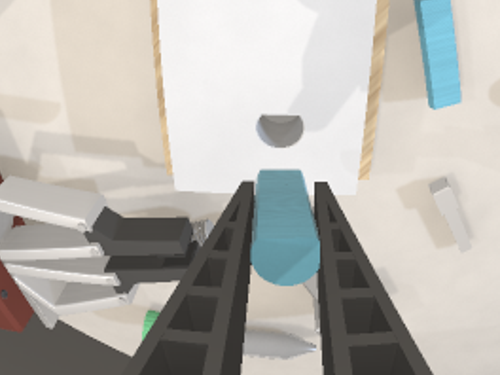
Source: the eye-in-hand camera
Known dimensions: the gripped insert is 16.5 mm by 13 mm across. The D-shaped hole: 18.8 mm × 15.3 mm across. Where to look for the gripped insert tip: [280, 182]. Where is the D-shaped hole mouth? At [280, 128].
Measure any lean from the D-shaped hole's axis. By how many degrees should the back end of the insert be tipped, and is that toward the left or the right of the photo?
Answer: 2°, toward the left.

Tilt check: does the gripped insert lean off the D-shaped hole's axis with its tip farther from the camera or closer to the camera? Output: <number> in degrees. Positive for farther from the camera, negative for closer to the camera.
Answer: 18

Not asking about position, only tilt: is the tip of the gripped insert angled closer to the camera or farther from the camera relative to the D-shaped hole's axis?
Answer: farther

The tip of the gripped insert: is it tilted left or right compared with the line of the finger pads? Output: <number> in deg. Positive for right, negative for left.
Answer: -3

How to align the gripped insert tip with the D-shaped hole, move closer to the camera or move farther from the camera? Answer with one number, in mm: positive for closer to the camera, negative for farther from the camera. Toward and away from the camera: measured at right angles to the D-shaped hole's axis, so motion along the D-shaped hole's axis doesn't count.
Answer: 3.5

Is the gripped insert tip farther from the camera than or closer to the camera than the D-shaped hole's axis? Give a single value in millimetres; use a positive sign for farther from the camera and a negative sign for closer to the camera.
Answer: 3.5
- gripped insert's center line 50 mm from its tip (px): [286, 249]
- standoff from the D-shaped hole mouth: 31.7 mm
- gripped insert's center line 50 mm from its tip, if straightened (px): [279, 296]
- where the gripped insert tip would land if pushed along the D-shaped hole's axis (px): [281, 136]
